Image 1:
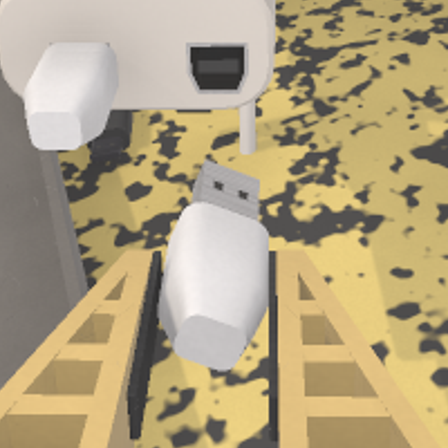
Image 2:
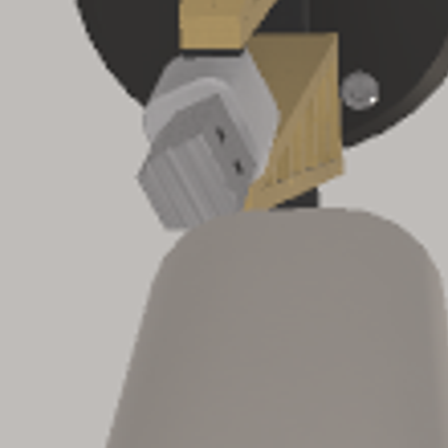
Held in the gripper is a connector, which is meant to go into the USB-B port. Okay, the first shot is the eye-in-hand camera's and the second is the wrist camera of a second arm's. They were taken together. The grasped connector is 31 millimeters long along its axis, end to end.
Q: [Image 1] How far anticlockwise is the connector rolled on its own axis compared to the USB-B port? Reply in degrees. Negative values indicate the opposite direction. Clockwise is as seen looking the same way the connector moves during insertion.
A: -24
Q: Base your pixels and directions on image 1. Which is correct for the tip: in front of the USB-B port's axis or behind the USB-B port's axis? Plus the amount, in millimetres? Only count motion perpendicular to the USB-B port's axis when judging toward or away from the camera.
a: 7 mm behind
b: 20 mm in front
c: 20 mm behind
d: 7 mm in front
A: a
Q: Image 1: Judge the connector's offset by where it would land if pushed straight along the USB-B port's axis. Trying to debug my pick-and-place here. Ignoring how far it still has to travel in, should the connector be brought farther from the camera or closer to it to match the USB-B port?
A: Closer
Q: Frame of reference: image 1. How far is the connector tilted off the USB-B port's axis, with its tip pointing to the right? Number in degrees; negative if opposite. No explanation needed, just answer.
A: -1
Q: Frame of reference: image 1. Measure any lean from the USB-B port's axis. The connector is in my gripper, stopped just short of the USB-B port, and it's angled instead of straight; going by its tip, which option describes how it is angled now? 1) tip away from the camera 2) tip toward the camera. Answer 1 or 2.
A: 1
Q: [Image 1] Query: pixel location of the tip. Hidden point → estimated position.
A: (222, 189)
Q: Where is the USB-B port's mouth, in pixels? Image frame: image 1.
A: (217, 68)
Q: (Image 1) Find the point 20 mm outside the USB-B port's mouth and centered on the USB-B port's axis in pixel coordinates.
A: (208, 134)
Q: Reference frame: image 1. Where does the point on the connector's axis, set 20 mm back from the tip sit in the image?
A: (215, 278)
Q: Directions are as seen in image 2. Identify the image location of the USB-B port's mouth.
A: (253, 313)
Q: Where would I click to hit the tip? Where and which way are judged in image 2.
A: (186, 189)
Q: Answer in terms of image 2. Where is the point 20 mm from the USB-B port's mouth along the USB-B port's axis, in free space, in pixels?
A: (266, 217)
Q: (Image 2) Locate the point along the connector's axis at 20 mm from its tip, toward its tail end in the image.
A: (214, 115)
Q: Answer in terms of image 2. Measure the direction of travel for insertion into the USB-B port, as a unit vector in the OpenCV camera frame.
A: [-0.04, 0.34, -0.94]
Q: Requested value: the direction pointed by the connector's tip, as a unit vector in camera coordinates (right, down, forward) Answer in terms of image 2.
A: [-0.09, 0.36, -0.93]
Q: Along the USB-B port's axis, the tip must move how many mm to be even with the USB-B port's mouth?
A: 23 mm
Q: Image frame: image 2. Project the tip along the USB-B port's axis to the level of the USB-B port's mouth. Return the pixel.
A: (158, 293)
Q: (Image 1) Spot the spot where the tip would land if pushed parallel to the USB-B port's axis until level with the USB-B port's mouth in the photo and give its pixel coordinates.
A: (231, 108)
